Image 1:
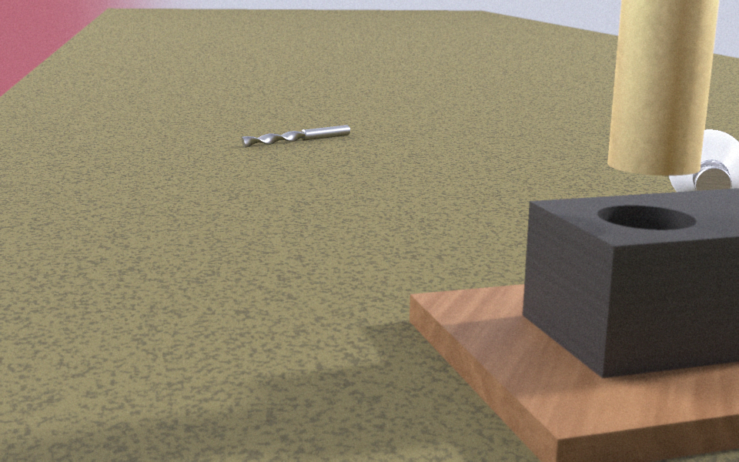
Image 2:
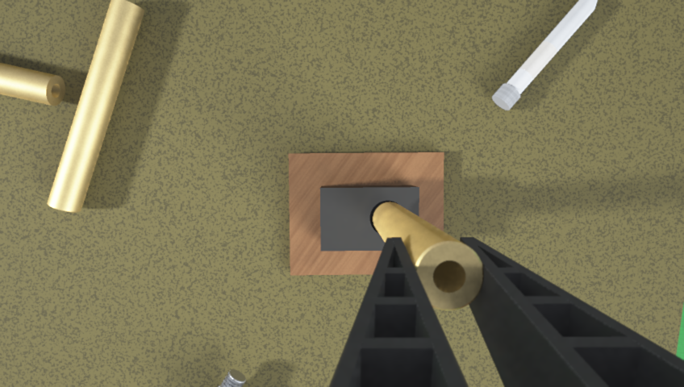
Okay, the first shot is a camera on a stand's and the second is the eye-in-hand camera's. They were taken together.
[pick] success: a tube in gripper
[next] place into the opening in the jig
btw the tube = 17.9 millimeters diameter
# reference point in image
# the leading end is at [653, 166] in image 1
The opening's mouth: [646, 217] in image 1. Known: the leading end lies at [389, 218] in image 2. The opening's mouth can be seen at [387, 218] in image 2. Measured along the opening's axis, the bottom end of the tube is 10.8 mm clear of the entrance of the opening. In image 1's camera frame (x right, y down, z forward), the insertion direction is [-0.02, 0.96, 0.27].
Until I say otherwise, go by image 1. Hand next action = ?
Shift the tube 0.7 mm away from the camera. Then slide it straight in.
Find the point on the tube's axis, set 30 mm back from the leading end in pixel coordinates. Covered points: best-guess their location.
[668, 13]
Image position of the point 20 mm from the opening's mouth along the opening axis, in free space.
[655, 119]
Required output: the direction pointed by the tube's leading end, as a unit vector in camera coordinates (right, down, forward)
[-0.02, 0.96, 0.28]
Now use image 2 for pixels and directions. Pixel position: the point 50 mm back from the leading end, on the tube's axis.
[404, 232]
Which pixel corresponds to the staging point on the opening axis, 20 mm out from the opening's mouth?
[392, 222]
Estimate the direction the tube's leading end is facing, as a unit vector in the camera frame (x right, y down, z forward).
[-0.01, -0.06, 1.00]
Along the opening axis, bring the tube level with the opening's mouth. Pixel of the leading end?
[387, 216]
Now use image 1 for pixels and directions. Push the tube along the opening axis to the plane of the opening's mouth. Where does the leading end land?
[648, 218]
